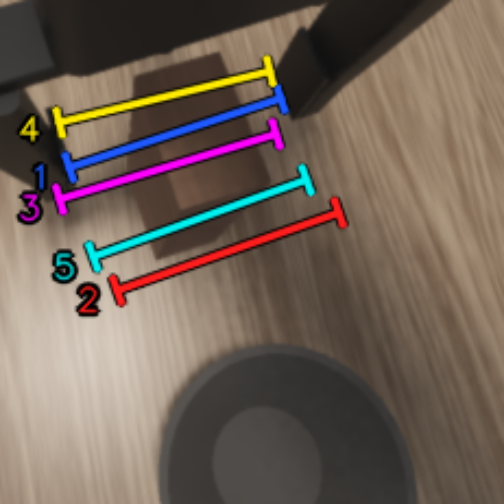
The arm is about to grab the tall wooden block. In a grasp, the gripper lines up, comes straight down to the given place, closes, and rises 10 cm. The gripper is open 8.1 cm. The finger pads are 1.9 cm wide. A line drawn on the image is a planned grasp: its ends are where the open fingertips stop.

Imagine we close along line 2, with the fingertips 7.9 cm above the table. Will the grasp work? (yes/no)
no
